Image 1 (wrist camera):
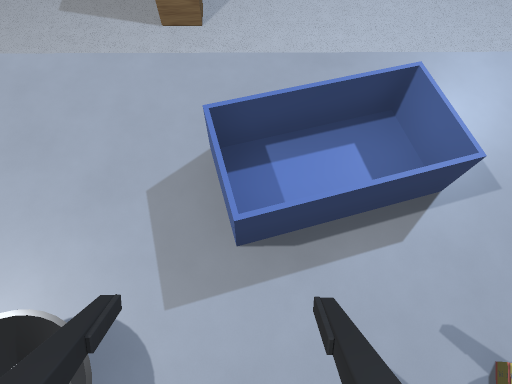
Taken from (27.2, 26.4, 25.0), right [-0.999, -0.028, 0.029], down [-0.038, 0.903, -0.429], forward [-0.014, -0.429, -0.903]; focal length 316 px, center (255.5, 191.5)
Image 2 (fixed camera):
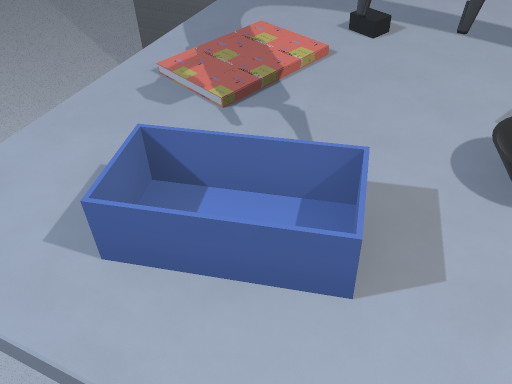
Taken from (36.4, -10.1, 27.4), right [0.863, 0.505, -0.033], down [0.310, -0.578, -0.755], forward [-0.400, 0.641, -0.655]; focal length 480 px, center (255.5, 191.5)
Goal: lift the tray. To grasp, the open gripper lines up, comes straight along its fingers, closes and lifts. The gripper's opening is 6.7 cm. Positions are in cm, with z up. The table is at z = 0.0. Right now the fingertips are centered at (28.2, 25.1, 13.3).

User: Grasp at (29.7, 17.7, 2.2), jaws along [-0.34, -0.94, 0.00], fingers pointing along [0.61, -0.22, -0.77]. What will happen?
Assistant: It swings in the fingers, since they grip too far from its center of mass.
